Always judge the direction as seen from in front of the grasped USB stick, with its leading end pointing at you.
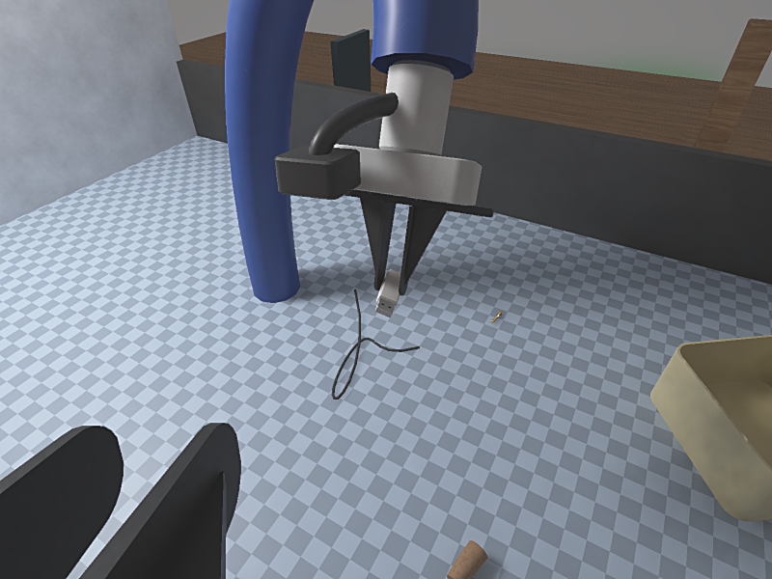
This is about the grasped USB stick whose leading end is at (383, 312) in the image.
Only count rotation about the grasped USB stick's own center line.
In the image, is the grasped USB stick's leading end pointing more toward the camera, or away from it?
toward

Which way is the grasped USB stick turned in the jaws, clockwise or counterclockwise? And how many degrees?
22° clockwise
